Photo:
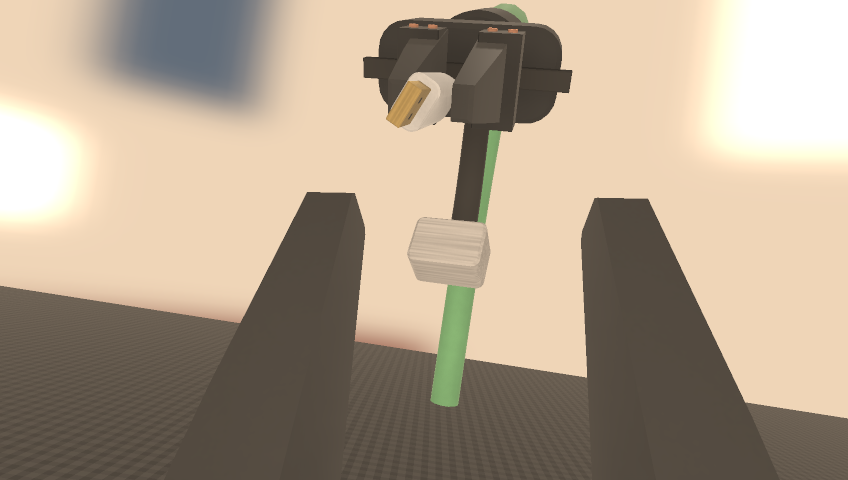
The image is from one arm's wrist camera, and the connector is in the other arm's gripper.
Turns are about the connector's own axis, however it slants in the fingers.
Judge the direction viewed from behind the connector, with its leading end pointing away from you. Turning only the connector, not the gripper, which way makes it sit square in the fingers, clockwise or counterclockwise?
clockwise
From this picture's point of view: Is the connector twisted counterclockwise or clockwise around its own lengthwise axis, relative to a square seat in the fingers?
clockwise
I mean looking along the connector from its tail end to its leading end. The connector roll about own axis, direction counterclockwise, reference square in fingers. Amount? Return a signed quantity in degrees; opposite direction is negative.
29
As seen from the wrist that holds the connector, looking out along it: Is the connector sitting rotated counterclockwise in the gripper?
yes
